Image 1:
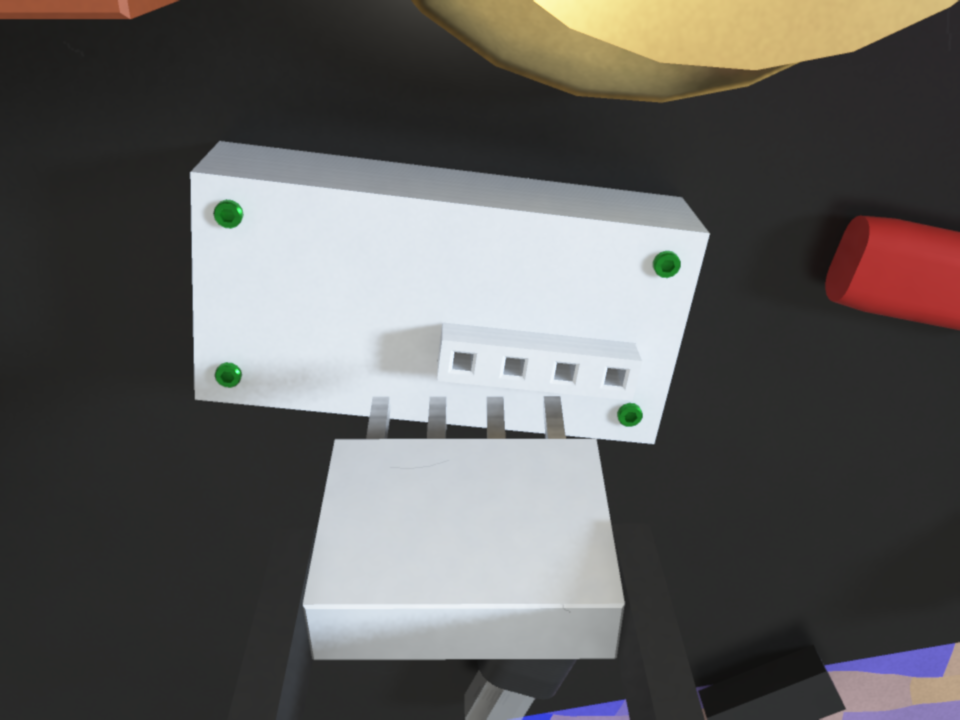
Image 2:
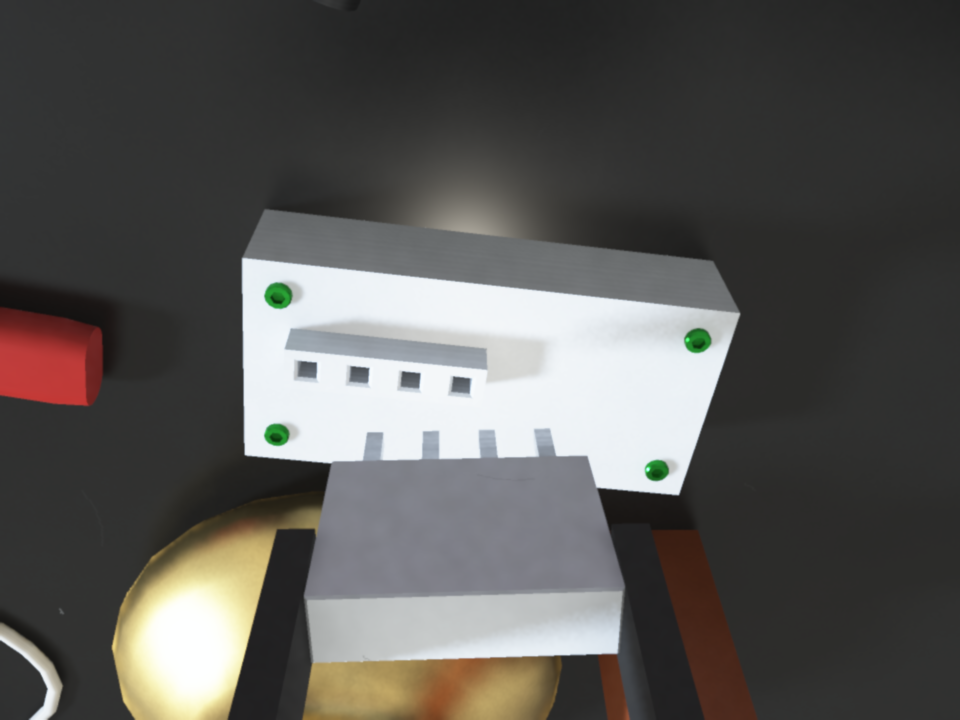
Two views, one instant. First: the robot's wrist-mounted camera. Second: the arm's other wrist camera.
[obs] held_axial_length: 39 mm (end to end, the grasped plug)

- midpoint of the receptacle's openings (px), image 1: (539, 371)
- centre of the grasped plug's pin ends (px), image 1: (466, 403)
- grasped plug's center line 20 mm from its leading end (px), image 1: (465, 504)
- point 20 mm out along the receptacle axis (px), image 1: (552, 441)
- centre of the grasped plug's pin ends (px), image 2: (458, 437)
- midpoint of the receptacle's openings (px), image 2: (384, 379)
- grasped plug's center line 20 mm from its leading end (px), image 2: (462, 518)
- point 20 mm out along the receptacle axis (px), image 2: (374, 462)
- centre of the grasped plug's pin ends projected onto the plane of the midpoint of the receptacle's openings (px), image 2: (459, 387)
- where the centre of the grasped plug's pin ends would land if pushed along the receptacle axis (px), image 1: (465, 361)
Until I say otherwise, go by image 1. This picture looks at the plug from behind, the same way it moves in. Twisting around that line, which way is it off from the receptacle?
Counterclockwise.
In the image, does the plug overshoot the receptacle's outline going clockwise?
No.
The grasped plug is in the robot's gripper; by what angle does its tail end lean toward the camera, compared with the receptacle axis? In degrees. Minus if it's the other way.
-8
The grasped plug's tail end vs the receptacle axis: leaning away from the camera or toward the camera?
away
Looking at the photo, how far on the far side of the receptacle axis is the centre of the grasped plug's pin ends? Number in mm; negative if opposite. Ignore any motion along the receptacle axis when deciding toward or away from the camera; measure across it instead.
-3
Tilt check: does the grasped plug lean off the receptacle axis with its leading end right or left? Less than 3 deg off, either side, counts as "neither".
neither
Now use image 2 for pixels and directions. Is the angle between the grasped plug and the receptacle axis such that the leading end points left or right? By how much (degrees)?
1 deg left
